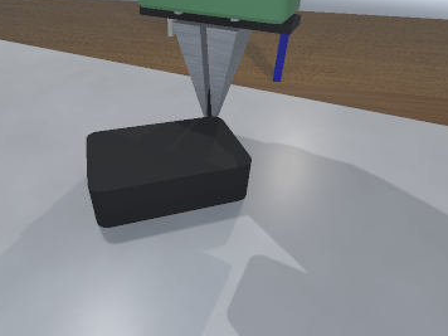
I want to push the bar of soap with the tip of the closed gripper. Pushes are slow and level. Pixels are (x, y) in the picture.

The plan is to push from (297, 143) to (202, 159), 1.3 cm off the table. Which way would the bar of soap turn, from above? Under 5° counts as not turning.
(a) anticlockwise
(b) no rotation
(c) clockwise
b
